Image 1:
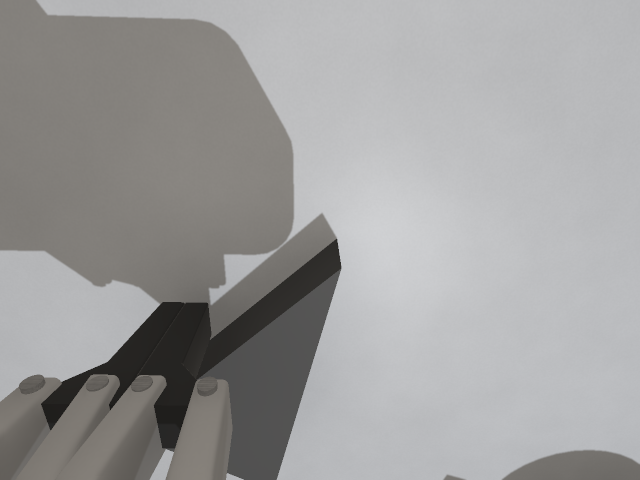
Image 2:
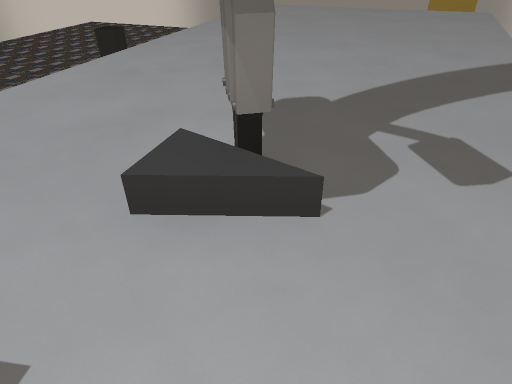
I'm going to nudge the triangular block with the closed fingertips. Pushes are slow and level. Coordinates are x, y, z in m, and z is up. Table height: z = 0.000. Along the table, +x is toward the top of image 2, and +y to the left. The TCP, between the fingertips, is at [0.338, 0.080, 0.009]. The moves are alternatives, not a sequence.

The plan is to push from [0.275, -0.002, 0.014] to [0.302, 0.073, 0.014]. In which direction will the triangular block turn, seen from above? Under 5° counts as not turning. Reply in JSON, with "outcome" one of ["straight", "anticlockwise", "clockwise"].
{"outcome": "straight"}

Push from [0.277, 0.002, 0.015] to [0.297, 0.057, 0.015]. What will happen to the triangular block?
It slides along with almost no turn.
